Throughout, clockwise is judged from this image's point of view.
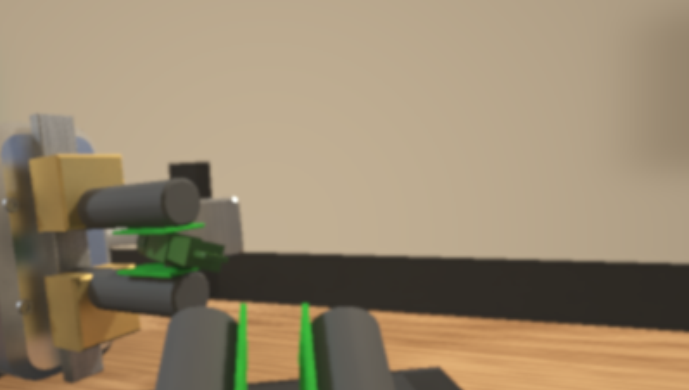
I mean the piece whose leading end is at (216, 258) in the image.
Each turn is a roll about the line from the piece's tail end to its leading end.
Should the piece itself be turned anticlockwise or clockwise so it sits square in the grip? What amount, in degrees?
Anticlockwise, 19 degrees
